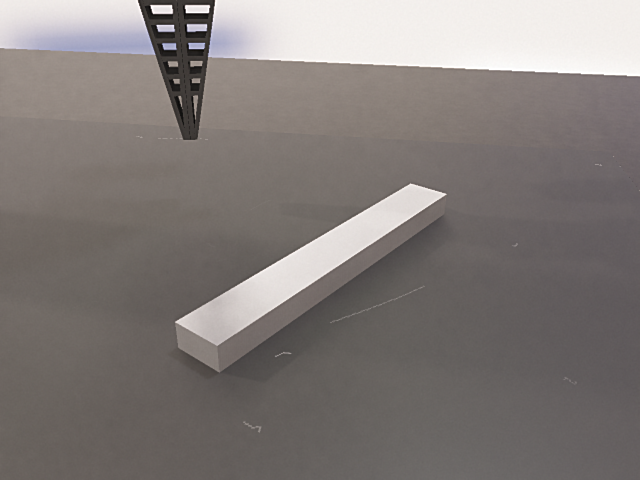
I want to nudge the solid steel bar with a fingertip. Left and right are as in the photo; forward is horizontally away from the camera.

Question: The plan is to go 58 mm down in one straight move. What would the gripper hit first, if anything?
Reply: The table
